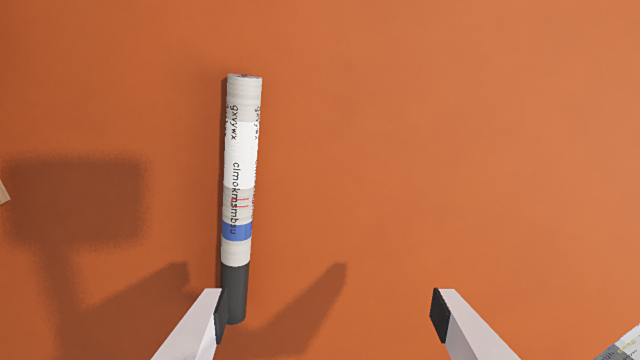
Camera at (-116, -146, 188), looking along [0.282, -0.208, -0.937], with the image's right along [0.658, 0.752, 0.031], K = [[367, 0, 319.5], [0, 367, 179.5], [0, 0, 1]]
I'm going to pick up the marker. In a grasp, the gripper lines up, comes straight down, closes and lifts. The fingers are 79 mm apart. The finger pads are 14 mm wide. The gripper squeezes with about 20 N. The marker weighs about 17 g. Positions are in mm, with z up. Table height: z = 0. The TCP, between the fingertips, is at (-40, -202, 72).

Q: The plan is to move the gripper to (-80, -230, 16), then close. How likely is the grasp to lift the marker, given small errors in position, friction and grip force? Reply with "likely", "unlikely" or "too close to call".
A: unlikely

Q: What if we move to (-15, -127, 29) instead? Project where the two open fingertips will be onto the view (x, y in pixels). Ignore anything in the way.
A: (398, 185) and (562, 187)

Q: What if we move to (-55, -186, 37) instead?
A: (243, 211) and (417, 213)

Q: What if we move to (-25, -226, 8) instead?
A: (240, 267) and (377, 267)

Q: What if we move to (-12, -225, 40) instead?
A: (251, 320) and (408, 319)
